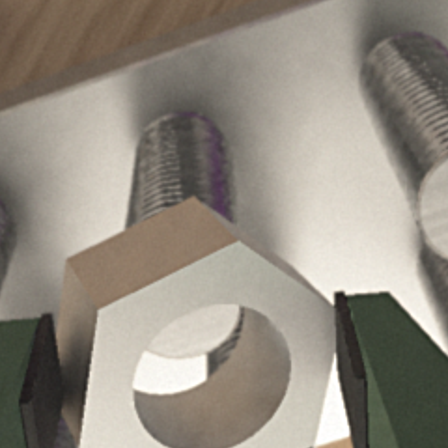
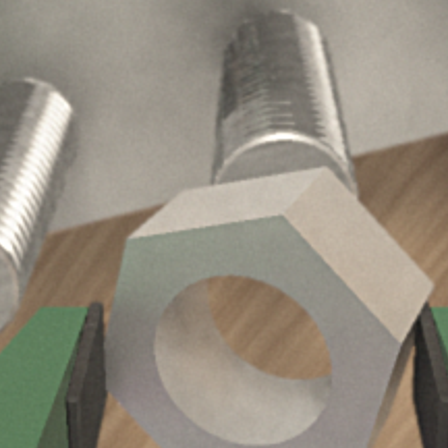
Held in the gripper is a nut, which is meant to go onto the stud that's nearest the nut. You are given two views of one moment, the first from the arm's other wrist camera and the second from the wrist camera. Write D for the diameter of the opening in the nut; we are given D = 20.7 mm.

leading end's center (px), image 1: (172, 325)
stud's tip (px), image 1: (179, 304)
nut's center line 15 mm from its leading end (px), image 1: (208, 373)
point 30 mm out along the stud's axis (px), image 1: (176, 403)
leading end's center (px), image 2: (287, 302)
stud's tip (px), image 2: (283, 204)
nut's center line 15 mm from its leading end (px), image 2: (247, 354)
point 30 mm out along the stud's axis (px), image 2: (288, 300)
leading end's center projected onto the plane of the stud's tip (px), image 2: (285, 244)
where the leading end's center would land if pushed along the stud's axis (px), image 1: (174, 270)

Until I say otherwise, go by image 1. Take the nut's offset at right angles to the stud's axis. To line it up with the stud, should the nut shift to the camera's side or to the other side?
the other side

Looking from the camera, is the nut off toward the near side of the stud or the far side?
Near side

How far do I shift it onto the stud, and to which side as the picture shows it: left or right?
0.9 mm to the right

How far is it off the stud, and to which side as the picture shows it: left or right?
0.9 mm to the left

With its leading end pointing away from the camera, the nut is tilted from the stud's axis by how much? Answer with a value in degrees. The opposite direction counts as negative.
1

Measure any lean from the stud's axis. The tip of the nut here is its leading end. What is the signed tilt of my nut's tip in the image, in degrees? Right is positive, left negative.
-19°

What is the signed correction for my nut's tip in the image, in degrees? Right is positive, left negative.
19°

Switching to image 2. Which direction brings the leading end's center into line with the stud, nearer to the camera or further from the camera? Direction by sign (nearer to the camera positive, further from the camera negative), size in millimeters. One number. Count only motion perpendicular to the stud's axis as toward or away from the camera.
5.6

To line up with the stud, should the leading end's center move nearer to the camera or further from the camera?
nearer
